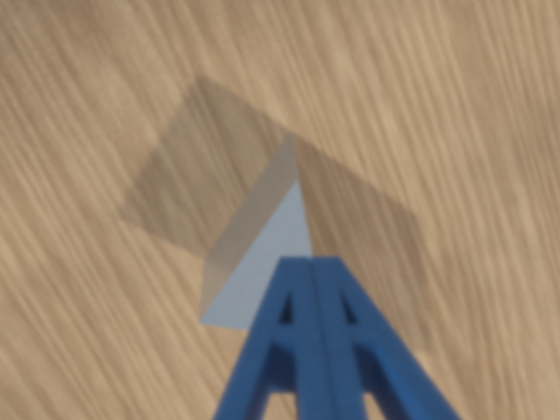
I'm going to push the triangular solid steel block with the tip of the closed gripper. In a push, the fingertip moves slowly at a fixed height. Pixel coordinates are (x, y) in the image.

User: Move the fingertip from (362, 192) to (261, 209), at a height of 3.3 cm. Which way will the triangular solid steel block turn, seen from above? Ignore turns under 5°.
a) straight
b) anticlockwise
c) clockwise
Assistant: b
